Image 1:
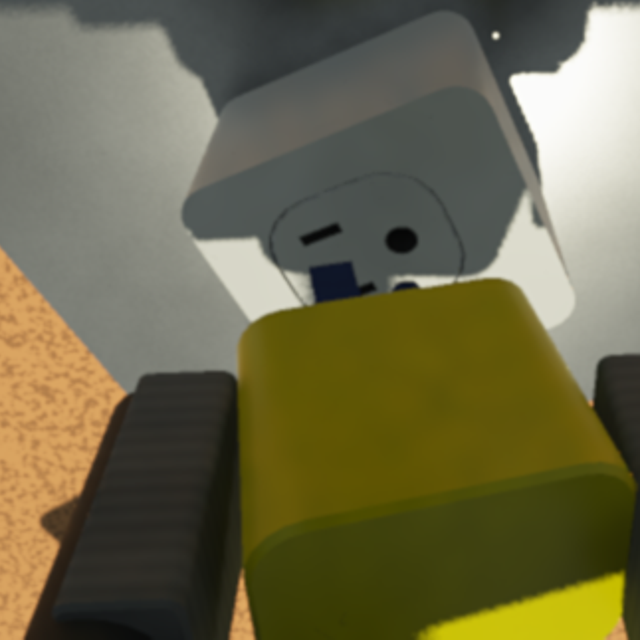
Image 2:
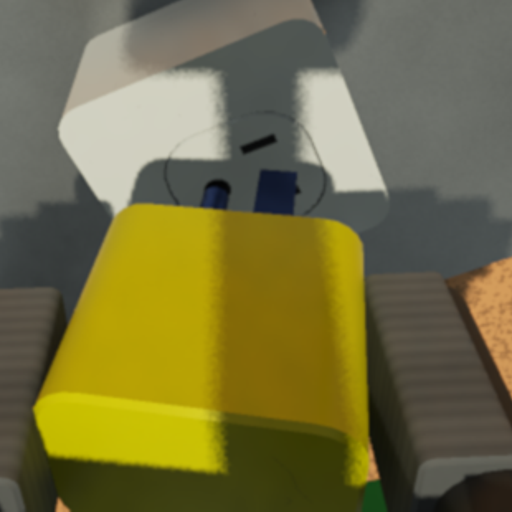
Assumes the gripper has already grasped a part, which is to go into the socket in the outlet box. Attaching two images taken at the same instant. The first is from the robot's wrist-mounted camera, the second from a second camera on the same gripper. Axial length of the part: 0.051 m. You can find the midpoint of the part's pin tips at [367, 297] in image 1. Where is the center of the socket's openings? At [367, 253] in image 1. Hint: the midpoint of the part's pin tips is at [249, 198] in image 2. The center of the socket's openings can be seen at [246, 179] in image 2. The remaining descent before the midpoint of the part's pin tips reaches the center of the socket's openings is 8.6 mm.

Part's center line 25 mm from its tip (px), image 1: [399, 411]
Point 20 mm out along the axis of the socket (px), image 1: [364, 338]
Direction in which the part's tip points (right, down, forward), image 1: [-0.22, -0.42, 0.88]
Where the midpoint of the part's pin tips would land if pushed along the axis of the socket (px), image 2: [245, 171]
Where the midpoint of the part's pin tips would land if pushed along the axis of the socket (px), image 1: [368, 263]
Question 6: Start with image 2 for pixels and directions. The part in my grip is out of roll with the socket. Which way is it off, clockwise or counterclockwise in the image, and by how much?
Clockwise, by 22°.
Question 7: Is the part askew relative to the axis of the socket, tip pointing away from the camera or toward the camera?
Toward
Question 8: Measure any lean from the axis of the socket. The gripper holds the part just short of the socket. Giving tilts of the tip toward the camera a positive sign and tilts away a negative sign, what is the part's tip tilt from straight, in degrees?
+3°
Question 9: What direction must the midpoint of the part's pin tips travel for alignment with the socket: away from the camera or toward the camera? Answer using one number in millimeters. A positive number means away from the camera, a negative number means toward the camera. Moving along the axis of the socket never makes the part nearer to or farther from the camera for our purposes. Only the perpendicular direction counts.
1.9
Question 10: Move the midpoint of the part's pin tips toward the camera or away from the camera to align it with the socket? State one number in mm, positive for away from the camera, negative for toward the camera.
1.9
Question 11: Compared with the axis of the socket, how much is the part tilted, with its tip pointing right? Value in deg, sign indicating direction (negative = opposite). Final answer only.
11
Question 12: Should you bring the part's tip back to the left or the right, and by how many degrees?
The left, 11°
